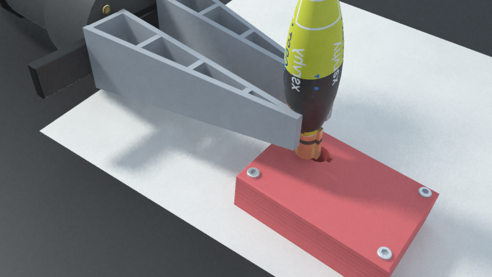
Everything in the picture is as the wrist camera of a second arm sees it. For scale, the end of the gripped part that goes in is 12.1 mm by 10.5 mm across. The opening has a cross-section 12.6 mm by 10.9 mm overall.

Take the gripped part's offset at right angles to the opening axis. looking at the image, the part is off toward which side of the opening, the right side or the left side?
the left side
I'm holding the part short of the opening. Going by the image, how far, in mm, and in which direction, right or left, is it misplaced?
5.8 mm, left
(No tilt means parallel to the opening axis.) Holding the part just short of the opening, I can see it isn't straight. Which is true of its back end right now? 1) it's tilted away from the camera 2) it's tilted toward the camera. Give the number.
2
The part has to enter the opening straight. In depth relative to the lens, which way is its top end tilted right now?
Toward the lens
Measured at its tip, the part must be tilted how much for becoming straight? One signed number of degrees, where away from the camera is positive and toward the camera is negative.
-8°
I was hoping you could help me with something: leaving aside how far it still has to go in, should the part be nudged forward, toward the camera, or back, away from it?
back
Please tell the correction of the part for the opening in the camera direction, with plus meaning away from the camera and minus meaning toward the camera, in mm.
+3.0 mm
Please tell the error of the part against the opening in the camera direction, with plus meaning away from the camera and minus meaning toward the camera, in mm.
-3.0 mm
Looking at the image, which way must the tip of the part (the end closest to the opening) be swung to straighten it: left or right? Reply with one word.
left
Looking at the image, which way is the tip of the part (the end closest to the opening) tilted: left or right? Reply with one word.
right
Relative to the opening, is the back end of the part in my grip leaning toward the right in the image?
No
